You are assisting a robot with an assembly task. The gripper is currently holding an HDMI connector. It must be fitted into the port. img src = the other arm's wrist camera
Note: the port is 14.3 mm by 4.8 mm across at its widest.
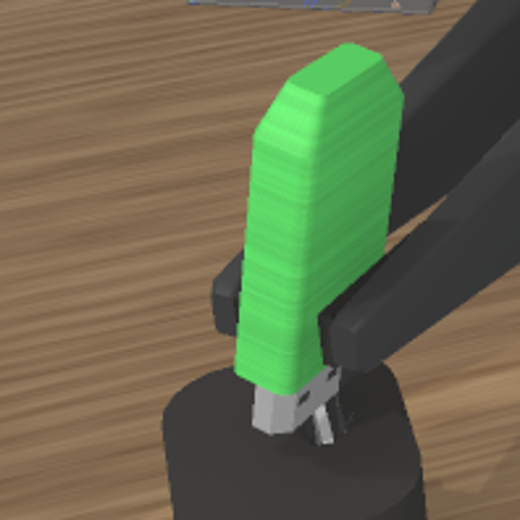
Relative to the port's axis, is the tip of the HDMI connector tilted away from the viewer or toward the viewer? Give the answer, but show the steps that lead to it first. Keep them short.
If it were straight, the HDMI connector would be seen about 55° from end-on
It's seen about 51° from end-on
Its upper end leans 55 - 51 = 4° toward the viewer, so its tip points away from the viewer
Answer: away

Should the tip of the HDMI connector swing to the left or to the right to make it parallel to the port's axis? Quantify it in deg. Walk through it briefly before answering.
Tip at (300, 405)
30 mm back along its center line: (321, 206)
If it were straight, that would be at (272, 197)
The difference has a component of 47.1 px to the right
At about 8.62 px/mm, that's 47.1 / 8.62 = 5.5 mm
Its upper end leans asin(5.5 / 30) = 11° that way, so its tip points to the left
Answer: right, 11 deg

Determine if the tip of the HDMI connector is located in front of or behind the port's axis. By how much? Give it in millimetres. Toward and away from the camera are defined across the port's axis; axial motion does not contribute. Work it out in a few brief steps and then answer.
Tip at (300, 405), port at (320, 409)
Gap along the axis ≈ 2.9 mm
Pushed straight in, it lands at (303, 424)
Its miss has a component of 11.4 px toward the viewer
Scale that way ≈ 4.64 px/mm
Offset = 11.4 / 4.64 = 2.5 mm
Answer: in front, 2.5 mm

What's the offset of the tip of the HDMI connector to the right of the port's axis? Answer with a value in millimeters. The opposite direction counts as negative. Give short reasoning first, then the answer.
Tip at (300, 405), port at (320, 409)
Gap along the axis ≈ 2.9 mm
Pushed straight in, it lands at (303, 424)
Its miss has a component of 19.5 px to the left
Scale that way ≈ 8.06 px/mm
Offset = 19.5 / 8.06 = 2.4 mm
Answer: -2.4

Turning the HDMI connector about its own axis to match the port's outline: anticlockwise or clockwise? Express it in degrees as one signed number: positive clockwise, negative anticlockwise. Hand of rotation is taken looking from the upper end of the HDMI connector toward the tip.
-43

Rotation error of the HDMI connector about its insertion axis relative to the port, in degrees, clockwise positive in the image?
+43

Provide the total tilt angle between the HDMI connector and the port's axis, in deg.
12 deg
